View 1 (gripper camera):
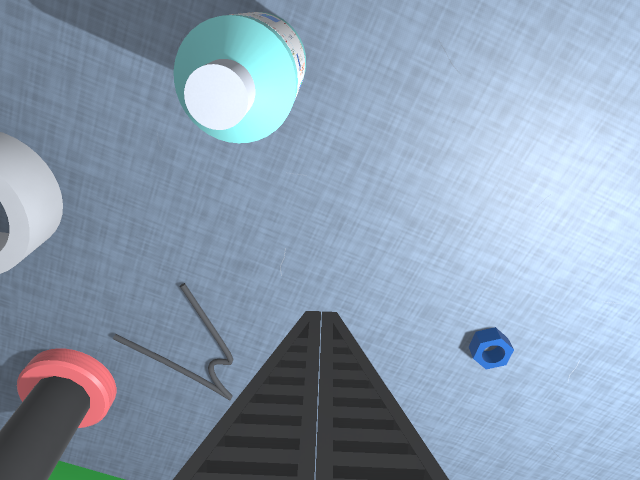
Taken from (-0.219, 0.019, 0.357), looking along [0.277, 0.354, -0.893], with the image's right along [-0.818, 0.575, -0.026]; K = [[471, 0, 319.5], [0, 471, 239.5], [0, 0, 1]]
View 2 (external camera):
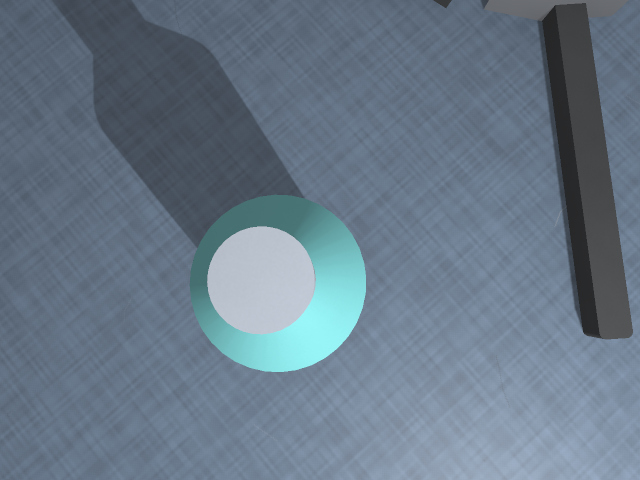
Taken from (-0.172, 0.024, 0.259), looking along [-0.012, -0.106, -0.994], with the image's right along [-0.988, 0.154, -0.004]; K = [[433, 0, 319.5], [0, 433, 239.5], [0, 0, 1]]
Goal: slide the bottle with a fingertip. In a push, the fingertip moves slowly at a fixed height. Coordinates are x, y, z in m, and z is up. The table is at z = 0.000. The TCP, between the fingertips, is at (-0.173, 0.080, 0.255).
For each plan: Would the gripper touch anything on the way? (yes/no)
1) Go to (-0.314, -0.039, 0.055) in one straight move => no
